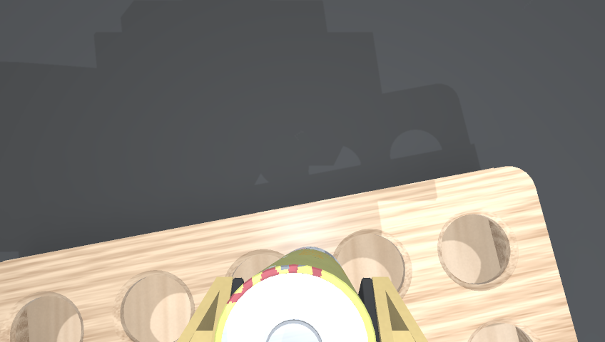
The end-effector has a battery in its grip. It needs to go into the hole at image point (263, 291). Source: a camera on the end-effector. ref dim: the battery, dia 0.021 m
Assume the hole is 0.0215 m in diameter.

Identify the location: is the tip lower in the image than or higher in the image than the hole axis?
Higher
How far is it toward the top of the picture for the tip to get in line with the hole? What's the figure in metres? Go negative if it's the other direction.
-0.0029
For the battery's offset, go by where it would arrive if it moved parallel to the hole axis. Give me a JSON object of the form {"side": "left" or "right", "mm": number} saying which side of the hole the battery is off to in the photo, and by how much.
{"side": "right", "mm": 13.9}
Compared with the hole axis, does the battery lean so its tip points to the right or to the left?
Right
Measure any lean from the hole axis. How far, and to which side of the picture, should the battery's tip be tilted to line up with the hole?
3° to the left
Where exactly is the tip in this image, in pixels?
(309, 282)
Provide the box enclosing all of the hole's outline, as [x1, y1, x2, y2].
[227, 255, 298, 328]
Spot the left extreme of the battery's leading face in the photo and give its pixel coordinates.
(274, 282)
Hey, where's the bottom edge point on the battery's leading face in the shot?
(309, 319)
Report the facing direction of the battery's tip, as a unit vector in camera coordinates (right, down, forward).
[0.04, 0.15, 0.99]
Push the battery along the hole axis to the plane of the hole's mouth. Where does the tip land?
(309, 281)
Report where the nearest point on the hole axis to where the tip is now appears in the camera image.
(262, 292)
